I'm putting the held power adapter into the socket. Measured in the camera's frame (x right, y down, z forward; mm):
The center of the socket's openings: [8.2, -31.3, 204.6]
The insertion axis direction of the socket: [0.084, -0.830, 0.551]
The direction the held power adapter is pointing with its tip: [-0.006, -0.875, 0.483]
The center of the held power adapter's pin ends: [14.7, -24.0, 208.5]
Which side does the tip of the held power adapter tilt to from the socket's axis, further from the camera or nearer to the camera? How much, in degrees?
5 degrees nearer
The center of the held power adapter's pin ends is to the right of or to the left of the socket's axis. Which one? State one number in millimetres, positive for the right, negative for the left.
+6.8
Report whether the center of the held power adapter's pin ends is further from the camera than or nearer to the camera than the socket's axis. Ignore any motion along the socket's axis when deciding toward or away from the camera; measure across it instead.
Further
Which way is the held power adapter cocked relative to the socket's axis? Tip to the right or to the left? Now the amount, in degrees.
5 degrees left
